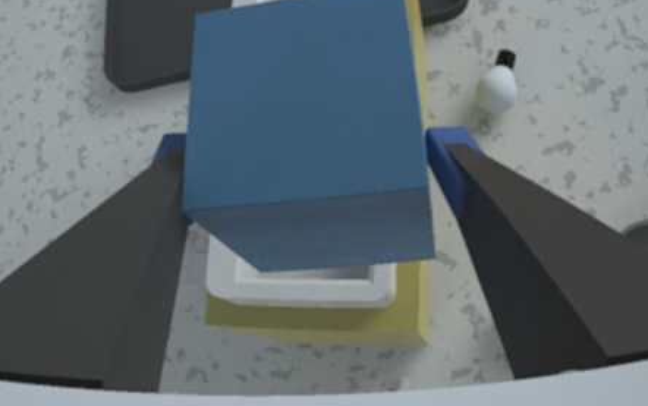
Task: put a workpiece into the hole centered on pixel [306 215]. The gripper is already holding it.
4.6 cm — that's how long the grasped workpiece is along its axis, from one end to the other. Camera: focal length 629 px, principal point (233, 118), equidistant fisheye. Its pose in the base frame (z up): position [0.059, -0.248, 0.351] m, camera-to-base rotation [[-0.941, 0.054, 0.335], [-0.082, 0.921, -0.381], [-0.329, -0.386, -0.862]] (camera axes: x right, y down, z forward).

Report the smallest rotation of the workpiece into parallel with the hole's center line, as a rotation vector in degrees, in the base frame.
[-3, 0, 0]
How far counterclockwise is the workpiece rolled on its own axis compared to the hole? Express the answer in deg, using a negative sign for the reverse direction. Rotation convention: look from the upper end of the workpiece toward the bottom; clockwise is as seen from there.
4
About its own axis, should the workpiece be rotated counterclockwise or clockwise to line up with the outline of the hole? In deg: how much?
clockwise, 4°
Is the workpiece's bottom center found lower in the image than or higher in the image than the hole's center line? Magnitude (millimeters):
lower, 12.2 mm
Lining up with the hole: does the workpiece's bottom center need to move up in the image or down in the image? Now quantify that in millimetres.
up, 12.2 mm
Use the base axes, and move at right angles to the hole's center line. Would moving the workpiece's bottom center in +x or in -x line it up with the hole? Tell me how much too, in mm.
+x, 25.1 mm
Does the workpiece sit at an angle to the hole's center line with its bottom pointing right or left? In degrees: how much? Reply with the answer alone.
0°
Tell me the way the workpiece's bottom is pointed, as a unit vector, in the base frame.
[0.00, 0.06, -1.00]
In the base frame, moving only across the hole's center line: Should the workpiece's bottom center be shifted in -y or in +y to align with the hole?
-y
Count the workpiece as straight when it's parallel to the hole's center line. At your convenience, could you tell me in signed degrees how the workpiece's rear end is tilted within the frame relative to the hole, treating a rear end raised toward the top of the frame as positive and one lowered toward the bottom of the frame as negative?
+3°
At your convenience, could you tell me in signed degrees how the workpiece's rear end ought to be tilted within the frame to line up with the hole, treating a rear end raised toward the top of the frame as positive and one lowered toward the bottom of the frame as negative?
-3°
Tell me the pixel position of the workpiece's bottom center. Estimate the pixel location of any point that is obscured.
(343, 183)
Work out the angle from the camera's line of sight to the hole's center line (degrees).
19°
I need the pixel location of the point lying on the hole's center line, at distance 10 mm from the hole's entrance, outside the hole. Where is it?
(299, 207)
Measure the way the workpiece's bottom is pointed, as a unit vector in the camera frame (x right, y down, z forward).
[0.32, 0.44, 0.84]
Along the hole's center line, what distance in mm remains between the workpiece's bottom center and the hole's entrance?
67.7 mm
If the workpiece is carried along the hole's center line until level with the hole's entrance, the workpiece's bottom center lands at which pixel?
(377, 242)
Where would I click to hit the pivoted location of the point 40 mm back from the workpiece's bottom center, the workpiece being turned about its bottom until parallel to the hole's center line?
(304, 117)
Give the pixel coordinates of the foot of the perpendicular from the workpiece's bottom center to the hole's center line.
(245, 147)
